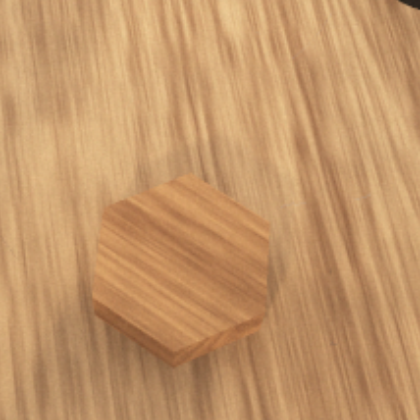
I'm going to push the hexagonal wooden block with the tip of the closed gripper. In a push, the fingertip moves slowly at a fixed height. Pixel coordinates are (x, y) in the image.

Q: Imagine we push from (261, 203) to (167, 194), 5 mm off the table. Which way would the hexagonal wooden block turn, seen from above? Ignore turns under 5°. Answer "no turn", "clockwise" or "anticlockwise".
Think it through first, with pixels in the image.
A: In the image, it goes mostly left.
The center of mass is at (181, 269).
The push's line passes above the center of mass.
Pushing left, above the center of mass, turns it counterclockwise.
Answer: anticlockwise
